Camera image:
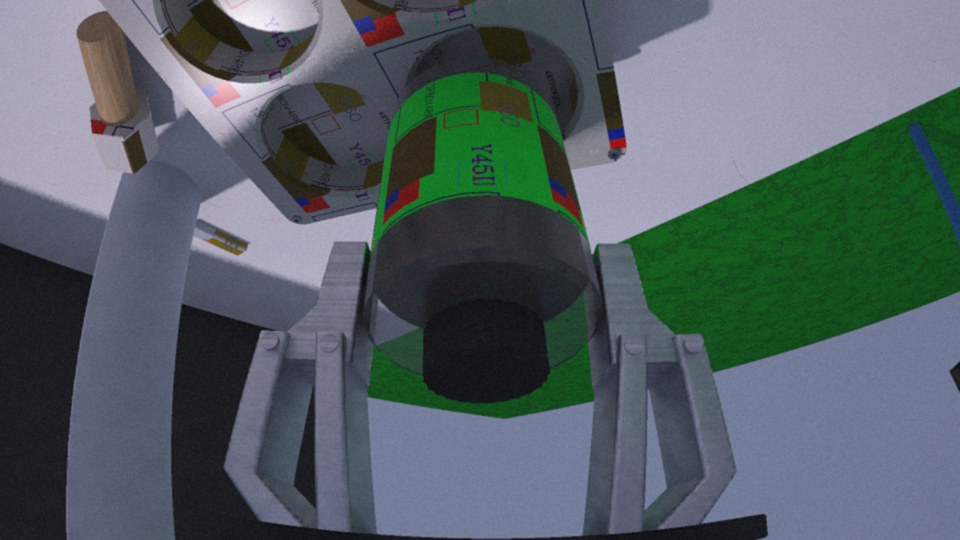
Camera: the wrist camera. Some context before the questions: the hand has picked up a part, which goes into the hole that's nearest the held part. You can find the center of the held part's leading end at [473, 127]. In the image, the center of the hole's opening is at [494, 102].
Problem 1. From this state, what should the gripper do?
Tilt the part's back end 4.1 degrees to the left and 6.2 degrees away from the viewer, pivoting on its leading end. Shift the part 7.0 mm to the right and 8.2 mm toward the viewer. Then push it straight in.
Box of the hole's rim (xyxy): [410, 30, 578, 161]
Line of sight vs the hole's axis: 37.8 degrees
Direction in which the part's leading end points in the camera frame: [-0.04, -0.77, 0.63]
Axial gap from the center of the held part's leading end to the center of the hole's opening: 4.9 mm
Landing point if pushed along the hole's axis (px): [474, 118]
